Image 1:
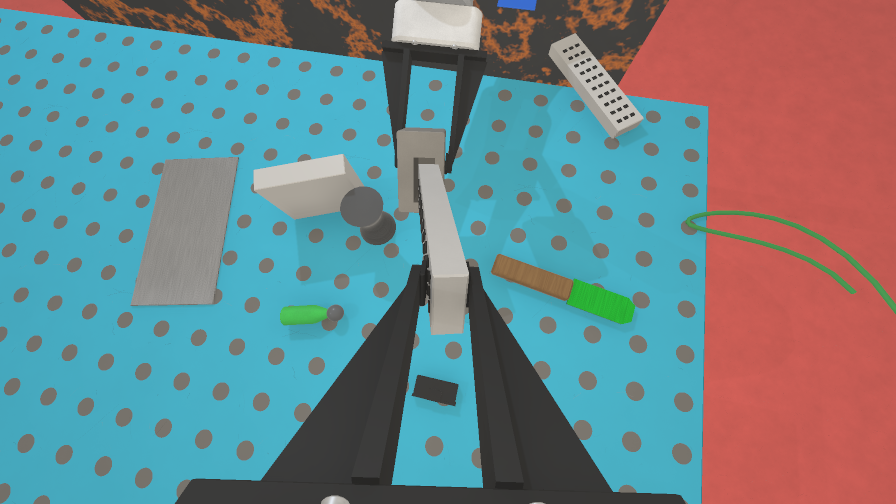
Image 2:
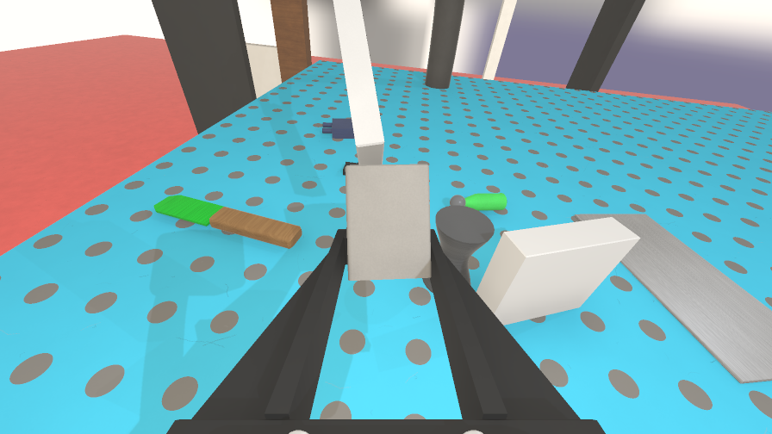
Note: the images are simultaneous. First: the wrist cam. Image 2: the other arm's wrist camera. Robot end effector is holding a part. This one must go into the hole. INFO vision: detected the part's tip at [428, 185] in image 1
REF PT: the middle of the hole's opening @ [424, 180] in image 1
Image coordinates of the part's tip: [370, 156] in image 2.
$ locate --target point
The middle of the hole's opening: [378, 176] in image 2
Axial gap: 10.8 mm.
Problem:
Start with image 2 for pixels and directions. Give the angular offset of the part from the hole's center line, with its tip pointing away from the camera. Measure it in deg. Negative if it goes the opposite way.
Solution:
-9

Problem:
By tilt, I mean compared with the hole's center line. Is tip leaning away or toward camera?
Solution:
toward

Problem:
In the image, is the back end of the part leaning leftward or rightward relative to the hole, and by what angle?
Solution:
Leftward, 8°

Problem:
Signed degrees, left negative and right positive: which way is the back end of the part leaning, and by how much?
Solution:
-8°

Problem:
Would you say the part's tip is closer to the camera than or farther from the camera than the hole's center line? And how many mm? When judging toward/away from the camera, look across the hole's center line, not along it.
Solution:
1 mm farther
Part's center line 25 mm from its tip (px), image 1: [430, 198]
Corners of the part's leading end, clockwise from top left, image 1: [419, 164], [437, 164], [436, 204], [419, 204]
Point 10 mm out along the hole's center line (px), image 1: [423, 183]
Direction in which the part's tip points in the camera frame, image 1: [-0.11, -0.54, 0.83]
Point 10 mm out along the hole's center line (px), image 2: [377, 157]
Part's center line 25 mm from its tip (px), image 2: [363, 115]
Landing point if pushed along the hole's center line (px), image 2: [371, 176]
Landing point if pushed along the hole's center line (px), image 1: [429, 182]
